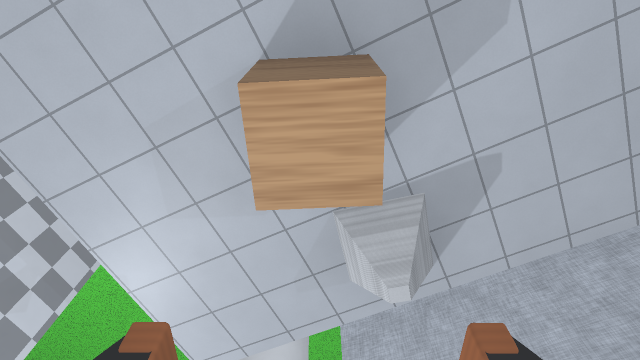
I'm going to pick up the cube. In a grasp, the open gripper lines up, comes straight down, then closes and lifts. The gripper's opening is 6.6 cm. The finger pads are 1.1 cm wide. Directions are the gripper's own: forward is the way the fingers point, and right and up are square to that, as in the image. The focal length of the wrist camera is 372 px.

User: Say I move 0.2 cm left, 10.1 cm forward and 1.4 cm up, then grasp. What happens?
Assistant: It's held firmly, and lifts cleanly.

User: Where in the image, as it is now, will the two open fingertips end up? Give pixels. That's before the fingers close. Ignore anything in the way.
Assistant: (243, 134) and (388, 135)

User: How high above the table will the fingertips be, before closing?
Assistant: 4.3 cm

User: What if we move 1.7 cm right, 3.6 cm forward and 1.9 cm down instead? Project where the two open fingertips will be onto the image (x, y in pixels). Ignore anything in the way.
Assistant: (270, 293) and (465, 293)

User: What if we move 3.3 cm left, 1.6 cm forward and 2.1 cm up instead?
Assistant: (47, 226) and (318, 227)

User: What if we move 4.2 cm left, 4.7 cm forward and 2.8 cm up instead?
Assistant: (76, 151) and (290, 152)

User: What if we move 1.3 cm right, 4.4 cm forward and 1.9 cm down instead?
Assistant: (263, 276) and (446, 276)

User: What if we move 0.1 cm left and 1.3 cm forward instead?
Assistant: (190, 299) and (442, 300)
